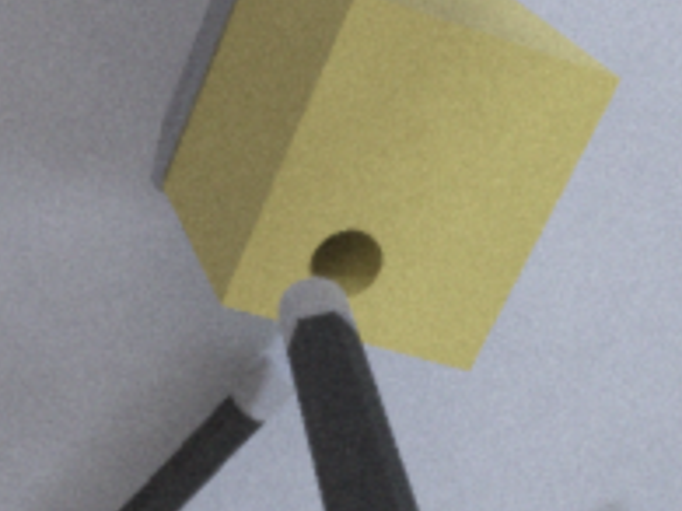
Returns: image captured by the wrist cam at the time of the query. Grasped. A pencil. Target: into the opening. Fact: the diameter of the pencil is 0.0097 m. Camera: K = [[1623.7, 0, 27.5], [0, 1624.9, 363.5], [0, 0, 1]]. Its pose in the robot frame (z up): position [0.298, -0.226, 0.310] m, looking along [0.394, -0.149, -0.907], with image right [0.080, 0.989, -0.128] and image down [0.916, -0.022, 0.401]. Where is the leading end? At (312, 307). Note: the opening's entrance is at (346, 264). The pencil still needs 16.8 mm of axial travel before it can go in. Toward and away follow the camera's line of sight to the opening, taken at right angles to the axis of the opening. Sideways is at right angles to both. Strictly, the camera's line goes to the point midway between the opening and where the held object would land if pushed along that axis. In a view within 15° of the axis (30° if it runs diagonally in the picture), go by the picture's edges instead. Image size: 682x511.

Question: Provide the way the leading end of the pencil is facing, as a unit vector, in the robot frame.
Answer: [-0.03, -0.08, -1.00]
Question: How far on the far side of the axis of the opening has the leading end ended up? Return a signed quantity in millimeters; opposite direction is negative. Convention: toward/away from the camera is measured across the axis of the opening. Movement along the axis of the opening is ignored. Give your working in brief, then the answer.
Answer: Leading end at (312, 307), opening at (346, 264)
Gap along the axis ≈ 16.8 mm
Pushed straight in, it lands at (281, 255)
Its miss has a component of 41.6 px to the near side
Scale that way ≈ 5.88 px/mm
Offset = 41.6 / 5.88 = 7.1 mm
=> -7.1
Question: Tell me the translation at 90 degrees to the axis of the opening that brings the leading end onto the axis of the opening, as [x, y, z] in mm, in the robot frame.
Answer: [2.6, 9.5, -2.6]
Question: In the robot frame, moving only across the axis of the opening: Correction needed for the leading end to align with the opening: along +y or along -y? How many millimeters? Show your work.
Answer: Move right ≈ 7.3 mm, along [-0.49, 0.86, -0.16]
Move to the far side ≈ 7.1 mm, along [0.87, 0.46, -0.20]
y: 7.3 × 0.86 + 7.1 × 0.46 = 9.5 mm
=> +y, 9.5 mm
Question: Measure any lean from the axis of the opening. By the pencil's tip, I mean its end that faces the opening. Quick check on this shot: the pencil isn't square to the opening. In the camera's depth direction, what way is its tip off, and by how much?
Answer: Away from the camera, 8°
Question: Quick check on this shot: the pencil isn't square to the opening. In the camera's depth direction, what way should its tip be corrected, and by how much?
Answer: Toward the camera, 8°
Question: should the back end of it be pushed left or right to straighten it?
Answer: right
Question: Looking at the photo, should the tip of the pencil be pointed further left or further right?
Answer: It should be pointed further left.
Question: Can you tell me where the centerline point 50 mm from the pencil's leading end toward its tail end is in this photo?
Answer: (364, 487)
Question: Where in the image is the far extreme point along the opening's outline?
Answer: (363, 291)
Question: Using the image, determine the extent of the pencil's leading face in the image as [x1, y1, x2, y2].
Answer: [284, 281, 340, 332]
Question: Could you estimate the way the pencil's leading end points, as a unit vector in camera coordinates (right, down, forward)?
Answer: [0.04, -0.43, 0.90]
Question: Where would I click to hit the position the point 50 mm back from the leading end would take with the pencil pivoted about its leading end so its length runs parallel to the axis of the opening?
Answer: (433, 508)
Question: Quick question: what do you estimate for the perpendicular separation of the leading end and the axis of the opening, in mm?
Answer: 10.1 mm
